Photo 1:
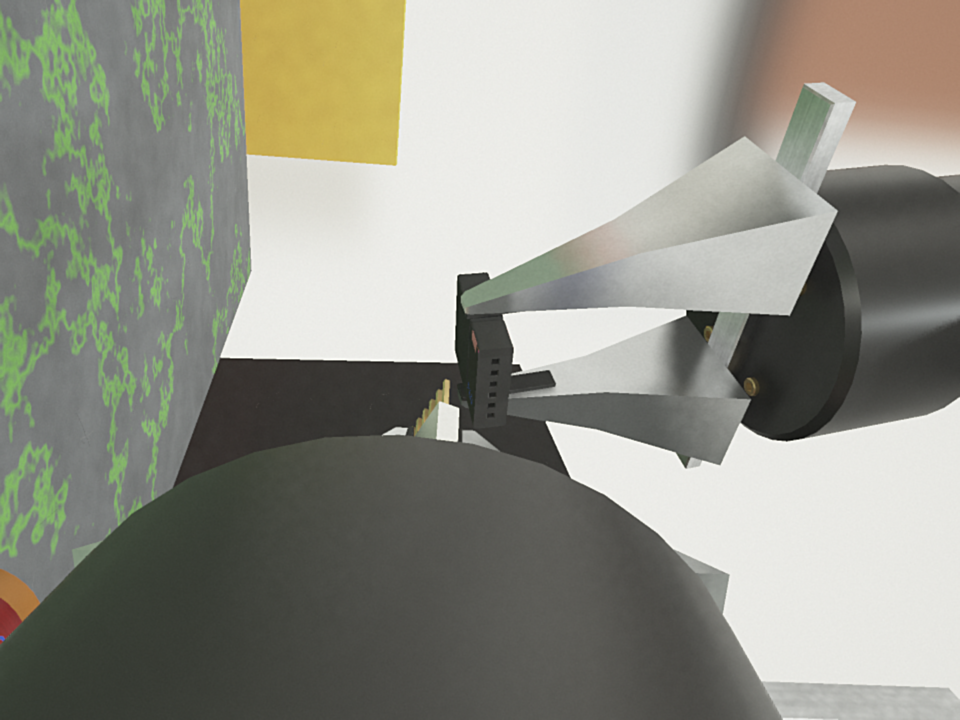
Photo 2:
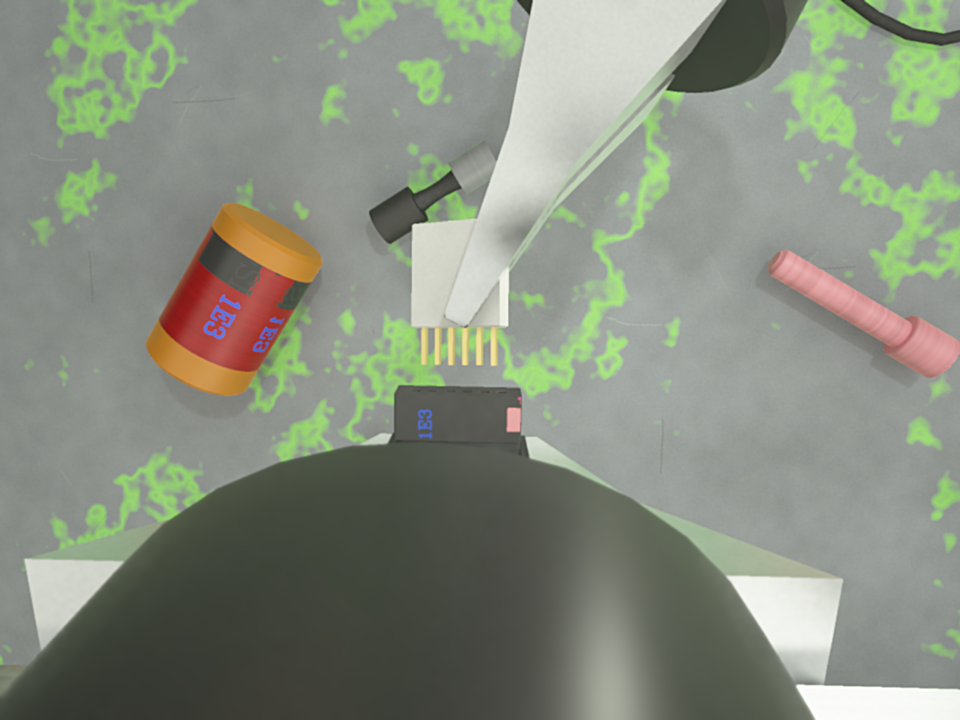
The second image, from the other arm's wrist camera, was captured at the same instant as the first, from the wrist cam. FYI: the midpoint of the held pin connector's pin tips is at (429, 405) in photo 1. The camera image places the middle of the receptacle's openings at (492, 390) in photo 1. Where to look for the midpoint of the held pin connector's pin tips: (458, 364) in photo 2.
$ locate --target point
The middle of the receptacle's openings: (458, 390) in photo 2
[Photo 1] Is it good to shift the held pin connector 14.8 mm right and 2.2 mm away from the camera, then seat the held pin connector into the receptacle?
No. Tilt the held pin connector's back end 11.3° right, pivoting on its tip. Twist it 24.8° counterclockwise, as seen from its back end. Then make that move, and slide it straight in.

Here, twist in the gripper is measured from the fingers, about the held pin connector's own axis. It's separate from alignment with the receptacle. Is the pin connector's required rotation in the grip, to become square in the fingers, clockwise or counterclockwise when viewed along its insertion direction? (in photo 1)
Counterclockwise

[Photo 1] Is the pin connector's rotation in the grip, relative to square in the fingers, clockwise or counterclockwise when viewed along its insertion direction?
Clockwise
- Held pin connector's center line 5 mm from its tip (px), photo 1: (427, 422)
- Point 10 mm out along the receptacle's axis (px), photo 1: (502, 422)
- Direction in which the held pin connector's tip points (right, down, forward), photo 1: [0.01, -0.68, 0.73]
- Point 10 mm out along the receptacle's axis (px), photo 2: (459, 342)
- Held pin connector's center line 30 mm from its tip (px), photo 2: (459, 231)
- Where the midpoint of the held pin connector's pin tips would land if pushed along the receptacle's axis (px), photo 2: (458, 374)
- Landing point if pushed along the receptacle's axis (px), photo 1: (428, 398)
